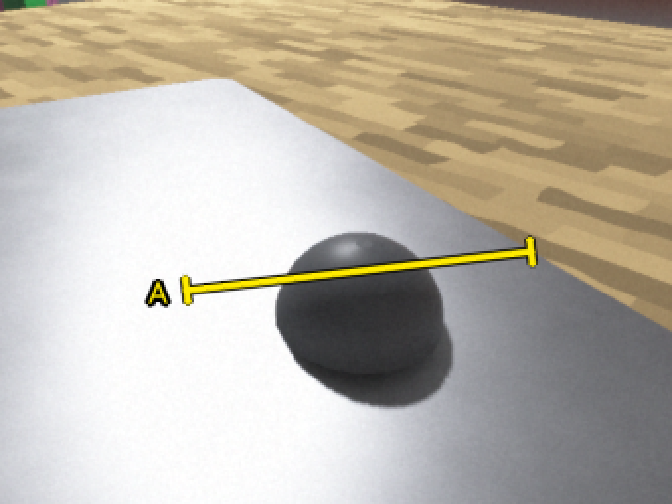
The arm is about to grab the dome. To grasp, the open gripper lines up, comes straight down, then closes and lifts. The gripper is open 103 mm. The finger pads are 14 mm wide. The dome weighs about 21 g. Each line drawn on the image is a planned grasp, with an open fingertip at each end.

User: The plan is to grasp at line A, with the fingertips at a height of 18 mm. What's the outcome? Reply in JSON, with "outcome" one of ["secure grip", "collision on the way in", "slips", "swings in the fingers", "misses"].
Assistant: {"outcome": "slips"}
